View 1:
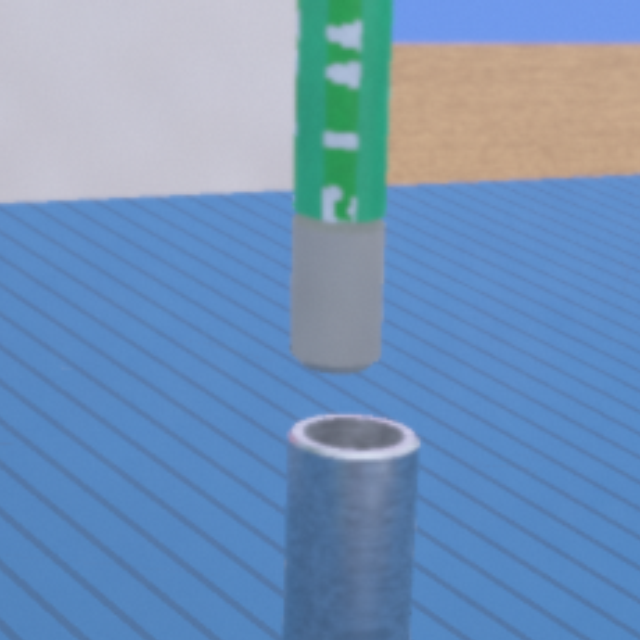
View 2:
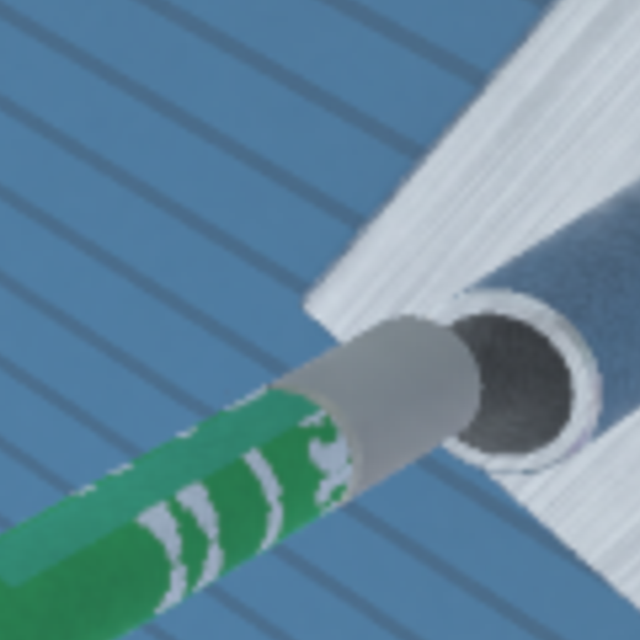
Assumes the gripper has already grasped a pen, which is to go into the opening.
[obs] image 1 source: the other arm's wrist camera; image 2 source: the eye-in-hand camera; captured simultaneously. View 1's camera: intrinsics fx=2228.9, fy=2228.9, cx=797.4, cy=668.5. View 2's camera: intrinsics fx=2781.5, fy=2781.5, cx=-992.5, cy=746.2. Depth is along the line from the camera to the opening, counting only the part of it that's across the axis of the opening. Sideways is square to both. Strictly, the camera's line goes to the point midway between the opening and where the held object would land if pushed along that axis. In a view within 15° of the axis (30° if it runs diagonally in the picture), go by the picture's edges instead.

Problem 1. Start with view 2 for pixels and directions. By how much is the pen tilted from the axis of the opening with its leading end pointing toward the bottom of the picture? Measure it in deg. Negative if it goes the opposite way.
2
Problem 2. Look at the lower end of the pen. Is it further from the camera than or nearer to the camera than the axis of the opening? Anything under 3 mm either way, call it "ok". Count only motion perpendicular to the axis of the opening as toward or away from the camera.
ok
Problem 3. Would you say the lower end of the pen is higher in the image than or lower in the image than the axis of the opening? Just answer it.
higher
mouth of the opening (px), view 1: (354, 433)
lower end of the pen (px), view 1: (335, 363)
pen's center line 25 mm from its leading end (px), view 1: (343, 84)
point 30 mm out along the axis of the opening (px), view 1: (366, 108)
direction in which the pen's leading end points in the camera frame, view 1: [-0.12, 0.90, 0.43]
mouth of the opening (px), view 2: (496, 385)
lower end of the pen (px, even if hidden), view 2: (424, 374)
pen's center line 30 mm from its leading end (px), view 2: (111, 557)
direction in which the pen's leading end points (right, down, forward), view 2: [0.80, -0.39, 0.45]
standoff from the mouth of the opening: 7.6 mm
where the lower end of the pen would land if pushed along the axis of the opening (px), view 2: (494, 328)
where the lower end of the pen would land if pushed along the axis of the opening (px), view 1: (332, 443)
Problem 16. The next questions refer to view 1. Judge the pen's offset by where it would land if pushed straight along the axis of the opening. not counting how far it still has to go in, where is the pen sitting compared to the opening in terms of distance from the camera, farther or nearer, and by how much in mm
nearer, 3.1 mm
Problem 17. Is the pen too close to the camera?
Yes.
